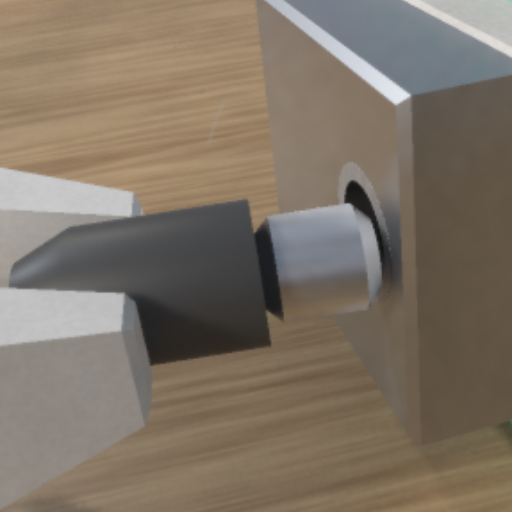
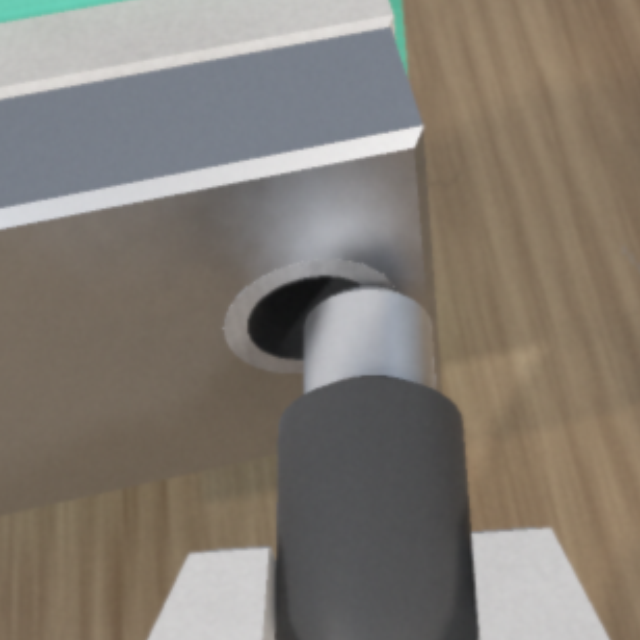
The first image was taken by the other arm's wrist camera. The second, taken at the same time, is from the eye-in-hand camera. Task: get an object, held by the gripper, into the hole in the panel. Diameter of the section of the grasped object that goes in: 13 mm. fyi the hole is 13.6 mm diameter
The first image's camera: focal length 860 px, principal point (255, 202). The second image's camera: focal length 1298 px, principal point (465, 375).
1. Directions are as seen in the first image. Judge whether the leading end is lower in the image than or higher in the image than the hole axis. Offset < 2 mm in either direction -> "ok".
Lower
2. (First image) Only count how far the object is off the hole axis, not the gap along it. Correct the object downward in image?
No
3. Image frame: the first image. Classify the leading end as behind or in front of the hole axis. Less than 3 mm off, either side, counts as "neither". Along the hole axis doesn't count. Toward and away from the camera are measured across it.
In front
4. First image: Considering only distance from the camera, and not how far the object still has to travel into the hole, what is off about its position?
It is too close to the camera
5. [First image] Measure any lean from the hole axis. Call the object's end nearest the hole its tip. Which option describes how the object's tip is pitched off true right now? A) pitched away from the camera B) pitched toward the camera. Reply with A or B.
B
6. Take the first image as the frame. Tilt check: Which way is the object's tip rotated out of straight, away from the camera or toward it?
The tip is rotated 9.3° toward the camera.
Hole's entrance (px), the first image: (363, 232)
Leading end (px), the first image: (373, 253)
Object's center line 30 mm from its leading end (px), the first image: (128, 292)
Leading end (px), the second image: (367, 313)
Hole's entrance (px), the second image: (312, 319)
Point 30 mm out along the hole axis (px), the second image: (370, 574)
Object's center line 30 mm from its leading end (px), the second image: (375, 579)
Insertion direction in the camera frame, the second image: [-0.24, -0.79, 0.56]
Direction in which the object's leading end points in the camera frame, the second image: [-0.07, -0.83, 0.56]
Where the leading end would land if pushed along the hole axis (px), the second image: (365, 306)
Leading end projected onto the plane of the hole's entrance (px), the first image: (380, 251)
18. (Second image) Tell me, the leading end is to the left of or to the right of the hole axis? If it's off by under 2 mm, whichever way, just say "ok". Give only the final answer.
Right
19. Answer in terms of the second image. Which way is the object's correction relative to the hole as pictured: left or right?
Left
